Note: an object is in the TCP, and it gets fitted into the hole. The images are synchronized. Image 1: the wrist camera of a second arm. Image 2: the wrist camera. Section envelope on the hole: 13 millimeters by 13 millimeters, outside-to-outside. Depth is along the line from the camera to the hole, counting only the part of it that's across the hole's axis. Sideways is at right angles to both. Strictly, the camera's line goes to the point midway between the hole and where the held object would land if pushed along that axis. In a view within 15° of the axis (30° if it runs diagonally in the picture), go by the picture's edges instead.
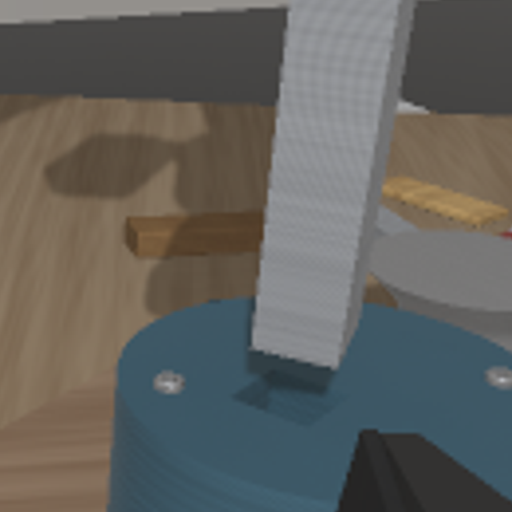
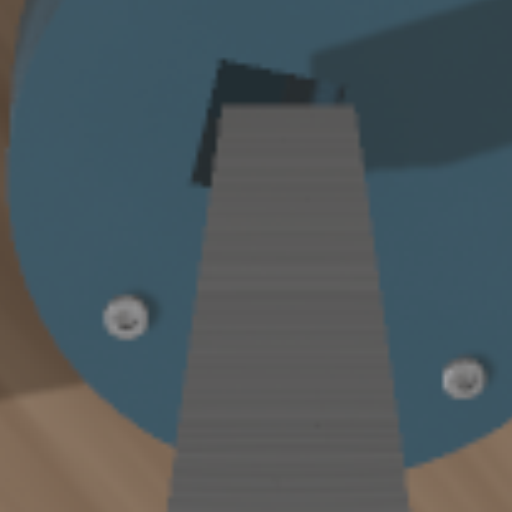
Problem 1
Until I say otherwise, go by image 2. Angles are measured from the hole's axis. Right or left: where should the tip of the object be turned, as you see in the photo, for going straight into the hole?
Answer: left
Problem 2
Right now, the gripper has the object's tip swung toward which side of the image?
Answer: Right
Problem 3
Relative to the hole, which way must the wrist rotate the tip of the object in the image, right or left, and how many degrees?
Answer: Left, 8 degrees
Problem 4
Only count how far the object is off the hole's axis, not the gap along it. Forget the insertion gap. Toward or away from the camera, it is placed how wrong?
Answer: Too far away from the camera
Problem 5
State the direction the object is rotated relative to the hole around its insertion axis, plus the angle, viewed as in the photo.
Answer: counterclockwise, 14°
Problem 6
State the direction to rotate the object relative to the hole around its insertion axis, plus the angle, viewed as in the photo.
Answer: clockwise, 14°
